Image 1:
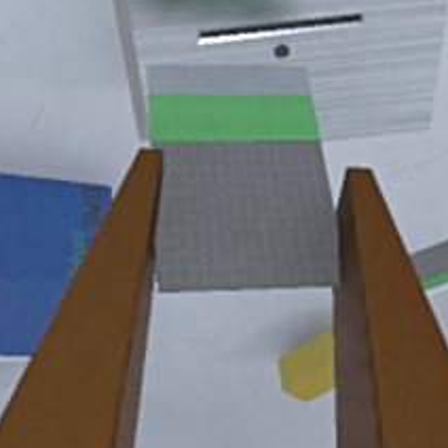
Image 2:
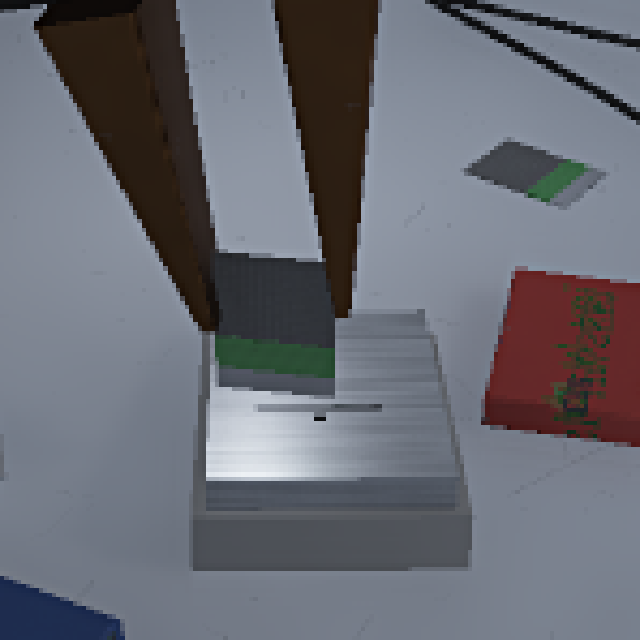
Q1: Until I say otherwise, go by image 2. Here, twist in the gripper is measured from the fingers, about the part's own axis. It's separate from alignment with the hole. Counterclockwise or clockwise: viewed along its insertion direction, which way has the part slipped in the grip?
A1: It has slipped clockwise in the grip.
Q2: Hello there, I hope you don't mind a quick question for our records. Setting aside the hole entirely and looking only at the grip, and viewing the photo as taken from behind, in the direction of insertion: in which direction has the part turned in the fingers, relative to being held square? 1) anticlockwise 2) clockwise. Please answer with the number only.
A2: 2
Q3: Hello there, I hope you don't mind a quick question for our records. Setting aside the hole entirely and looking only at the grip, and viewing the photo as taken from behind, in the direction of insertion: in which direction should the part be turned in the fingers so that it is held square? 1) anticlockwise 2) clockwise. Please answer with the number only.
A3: 1
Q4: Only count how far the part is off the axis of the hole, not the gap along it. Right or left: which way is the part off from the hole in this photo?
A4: It's off to the left.
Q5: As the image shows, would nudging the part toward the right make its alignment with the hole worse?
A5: No
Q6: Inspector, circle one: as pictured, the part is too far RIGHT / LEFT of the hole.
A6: Left
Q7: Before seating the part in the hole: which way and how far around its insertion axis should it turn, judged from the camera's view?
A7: counterclockwise 11°
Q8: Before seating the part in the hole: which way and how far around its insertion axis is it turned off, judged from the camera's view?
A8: clockwise 11°
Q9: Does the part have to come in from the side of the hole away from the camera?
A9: No
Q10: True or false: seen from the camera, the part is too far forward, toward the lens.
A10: True
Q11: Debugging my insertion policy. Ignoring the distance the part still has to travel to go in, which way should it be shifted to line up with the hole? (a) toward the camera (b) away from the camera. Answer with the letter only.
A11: b
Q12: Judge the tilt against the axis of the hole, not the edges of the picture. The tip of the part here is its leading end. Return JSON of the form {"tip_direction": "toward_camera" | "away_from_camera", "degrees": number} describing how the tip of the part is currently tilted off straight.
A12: {"tip_direction": "away_from_camera", "degrees": 10}
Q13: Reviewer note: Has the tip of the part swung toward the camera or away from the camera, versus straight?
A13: The tip has swung 10° away from the camera.
